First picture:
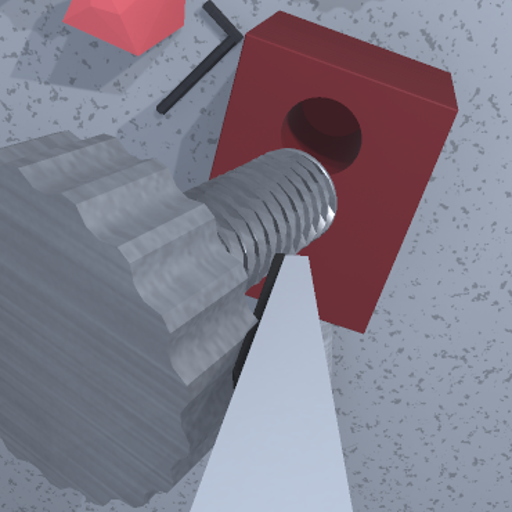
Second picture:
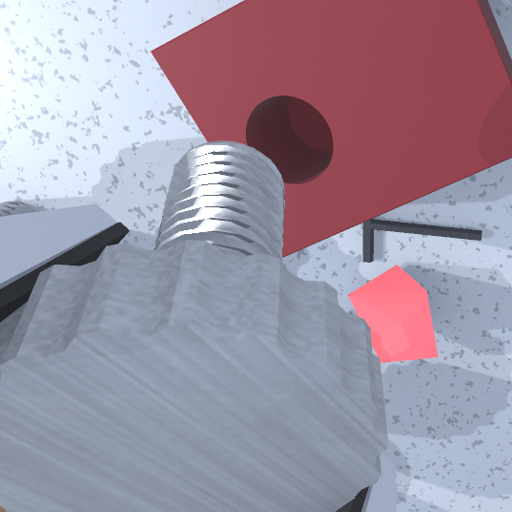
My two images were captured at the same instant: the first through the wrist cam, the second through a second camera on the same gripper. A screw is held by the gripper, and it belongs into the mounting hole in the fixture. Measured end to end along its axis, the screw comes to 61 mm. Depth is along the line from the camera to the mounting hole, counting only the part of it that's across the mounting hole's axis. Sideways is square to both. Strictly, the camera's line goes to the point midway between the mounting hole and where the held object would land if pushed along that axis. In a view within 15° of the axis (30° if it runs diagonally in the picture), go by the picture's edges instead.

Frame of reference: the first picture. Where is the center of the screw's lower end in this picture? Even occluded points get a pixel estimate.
[296, 193]

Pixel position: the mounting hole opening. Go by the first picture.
[321, 137]

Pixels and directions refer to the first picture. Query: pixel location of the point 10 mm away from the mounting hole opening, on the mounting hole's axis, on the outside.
[315, 150]

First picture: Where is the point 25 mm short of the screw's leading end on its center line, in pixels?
[218, 239]

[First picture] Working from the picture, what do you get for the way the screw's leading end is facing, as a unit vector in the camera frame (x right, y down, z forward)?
[0.44, -0.35, 0.83]

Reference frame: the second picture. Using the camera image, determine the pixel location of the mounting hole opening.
[289, 141]

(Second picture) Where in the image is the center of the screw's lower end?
[230, 185]

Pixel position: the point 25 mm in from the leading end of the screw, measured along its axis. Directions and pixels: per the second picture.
[218, 273]

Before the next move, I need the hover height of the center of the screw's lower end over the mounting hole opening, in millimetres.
36.6 mm

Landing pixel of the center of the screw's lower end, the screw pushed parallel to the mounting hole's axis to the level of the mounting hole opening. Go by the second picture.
[289, 141]

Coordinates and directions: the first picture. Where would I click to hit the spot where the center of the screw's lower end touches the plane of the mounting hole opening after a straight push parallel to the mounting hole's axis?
[321, 137]
